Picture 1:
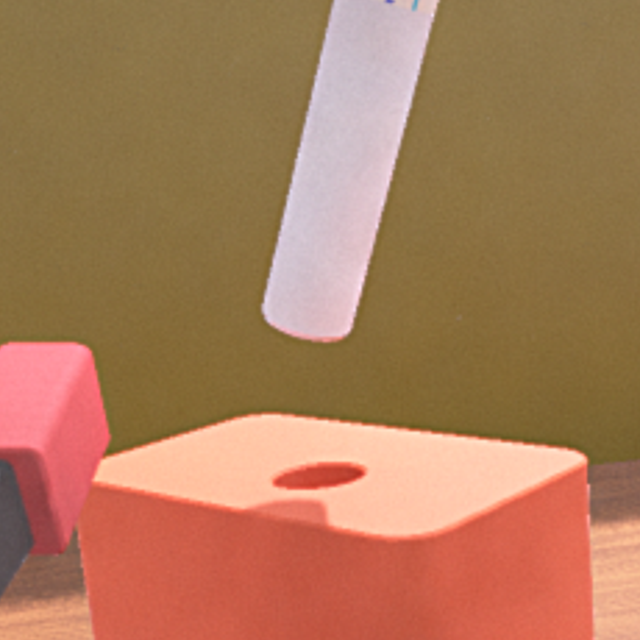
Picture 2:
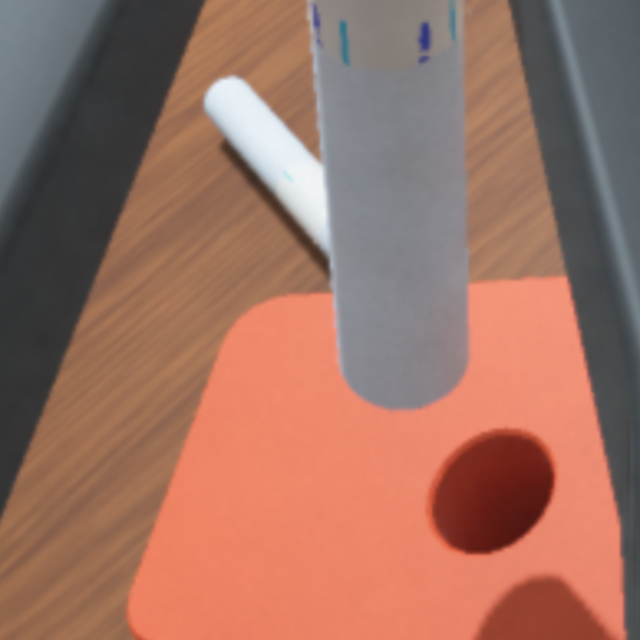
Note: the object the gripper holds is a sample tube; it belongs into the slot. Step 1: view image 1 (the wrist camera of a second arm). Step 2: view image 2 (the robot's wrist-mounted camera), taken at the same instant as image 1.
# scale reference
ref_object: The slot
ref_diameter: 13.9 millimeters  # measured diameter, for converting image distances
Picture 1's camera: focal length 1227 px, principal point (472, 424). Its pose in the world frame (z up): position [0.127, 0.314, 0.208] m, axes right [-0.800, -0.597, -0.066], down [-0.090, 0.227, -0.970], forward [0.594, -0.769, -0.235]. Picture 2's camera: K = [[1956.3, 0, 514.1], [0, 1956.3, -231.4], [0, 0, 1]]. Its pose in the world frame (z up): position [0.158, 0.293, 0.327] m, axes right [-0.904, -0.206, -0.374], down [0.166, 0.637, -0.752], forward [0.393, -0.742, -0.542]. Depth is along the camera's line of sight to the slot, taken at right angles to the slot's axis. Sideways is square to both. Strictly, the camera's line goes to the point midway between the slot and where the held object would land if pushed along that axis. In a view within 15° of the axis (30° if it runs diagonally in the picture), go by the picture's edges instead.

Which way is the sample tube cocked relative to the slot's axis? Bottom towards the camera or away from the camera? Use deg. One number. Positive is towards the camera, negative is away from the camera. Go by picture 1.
-12

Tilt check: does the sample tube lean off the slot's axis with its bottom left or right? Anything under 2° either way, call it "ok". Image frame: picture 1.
Left

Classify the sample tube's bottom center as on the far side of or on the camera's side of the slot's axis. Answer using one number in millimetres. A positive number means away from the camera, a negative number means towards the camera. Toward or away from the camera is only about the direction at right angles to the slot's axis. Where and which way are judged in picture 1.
0.4
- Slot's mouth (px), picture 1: (318, 475)
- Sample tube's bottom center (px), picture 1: (305, 324)
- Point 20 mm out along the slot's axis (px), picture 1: (305, 343)
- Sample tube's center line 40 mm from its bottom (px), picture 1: (373, 49)
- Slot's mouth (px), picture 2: (491, 490)
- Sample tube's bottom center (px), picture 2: (404, 360)
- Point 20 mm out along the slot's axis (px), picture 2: (415, 380)
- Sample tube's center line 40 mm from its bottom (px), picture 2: (389, 72)
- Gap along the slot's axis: 22.6 mm
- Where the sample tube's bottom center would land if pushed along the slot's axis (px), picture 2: (491, 486)
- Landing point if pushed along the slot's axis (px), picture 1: (320, 474)
